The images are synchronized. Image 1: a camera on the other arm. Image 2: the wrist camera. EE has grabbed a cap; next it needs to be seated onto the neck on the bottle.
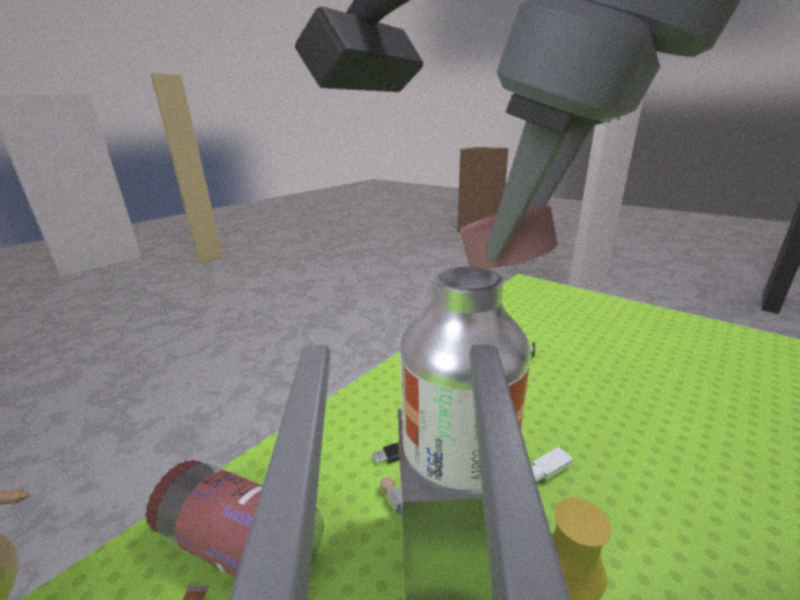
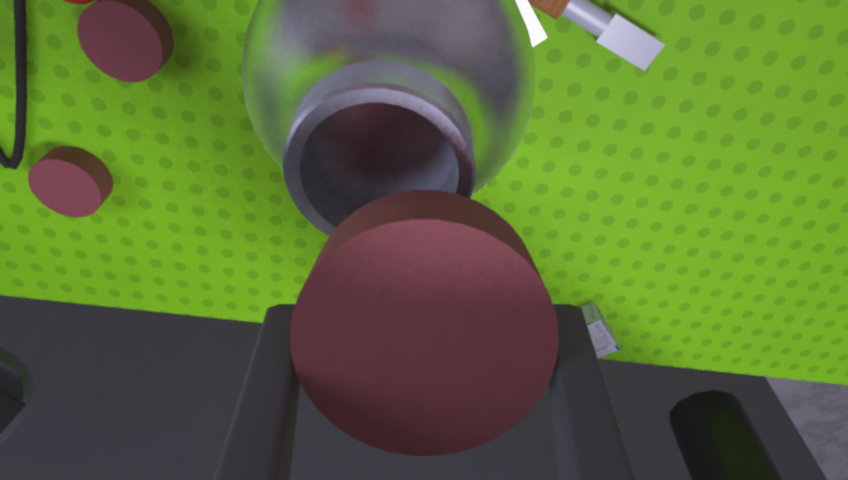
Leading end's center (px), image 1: (511, 253)
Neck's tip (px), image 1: (467, 277)
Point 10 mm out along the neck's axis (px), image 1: (468, 258)
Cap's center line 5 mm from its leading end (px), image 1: (509, 244)
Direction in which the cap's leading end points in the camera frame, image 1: [0.28, 0.92, 0.26]
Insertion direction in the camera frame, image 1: [0.03, 0.91, 0.42]
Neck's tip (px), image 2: (379, 177)
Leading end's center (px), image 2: (424, 299)
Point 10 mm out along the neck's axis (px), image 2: (375, 206)
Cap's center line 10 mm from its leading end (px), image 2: (424, 323)
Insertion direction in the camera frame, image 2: [0.00, -0.60, 0.80]
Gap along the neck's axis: 1.30 cm
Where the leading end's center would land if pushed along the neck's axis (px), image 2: (424, 256)
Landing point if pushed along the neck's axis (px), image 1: (509, 278)
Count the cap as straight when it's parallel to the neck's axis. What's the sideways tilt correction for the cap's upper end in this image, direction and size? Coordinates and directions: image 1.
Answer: Right, 17°
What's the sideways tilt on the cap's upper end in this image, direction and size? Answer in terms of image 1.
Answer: Left, 17°
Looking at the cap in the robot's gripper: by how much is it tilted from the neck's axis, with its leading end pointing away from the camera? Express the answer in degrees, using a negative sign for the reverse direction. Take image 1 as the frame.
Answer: -5
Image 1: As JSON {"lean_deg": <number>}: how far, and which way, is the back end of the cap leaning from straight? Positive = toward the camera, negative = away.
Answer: {"lean_deg": -5}
